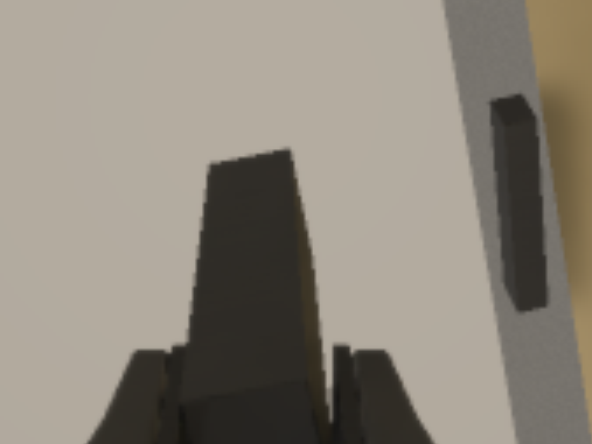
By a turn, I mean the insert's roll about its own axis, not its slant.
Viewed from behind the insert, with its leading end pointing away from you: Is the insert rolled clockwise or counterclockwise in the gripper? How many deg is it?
Counterclockwise, 11 degrees

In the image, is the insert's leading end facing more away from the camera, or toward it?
Away

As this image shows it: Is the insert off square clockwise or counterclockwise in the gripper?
Counterclockwise

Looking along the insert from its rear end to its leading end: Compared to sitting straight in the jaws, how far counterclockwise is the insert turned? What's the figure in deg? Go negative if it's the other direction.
11
